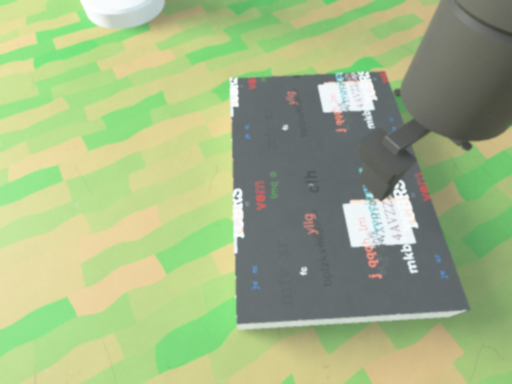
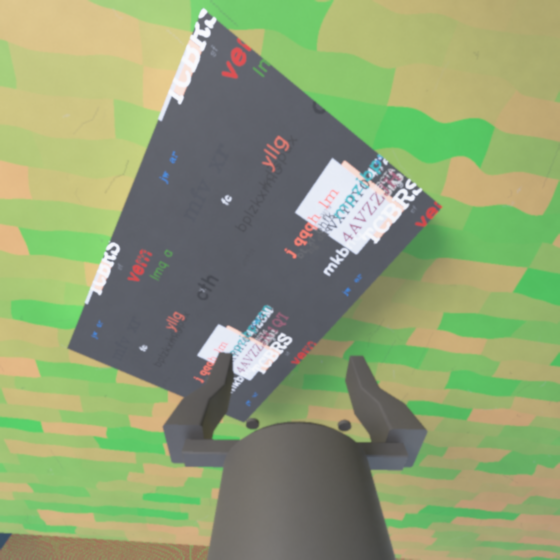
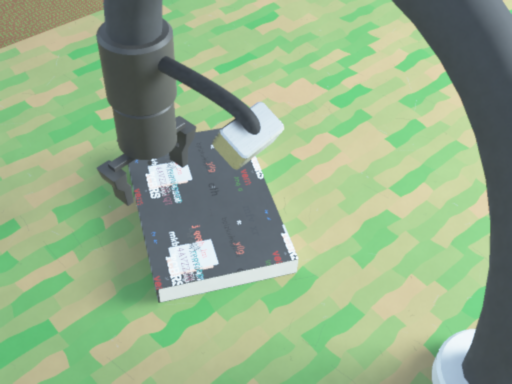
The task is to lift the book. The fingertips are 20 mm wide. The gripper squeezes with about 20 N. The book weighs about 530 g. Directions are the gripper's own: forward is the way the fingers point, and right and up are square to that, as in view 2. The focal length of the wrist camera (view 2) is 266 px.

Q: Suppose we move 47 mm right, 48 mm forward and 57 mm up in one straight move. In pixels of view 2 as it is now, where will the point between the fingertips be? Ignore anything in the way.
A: (364, 249)

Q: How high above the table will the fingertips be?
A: 2 mm

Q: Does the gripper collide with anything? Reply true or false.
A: true

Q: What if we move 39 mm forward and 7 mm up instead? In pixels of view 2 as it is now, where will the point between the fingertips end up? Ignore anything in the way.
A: (288, 318)

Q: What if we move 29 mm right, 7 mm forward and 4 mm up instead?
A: (338, 354)

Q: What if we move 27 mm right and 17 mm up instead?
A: (340, 345)
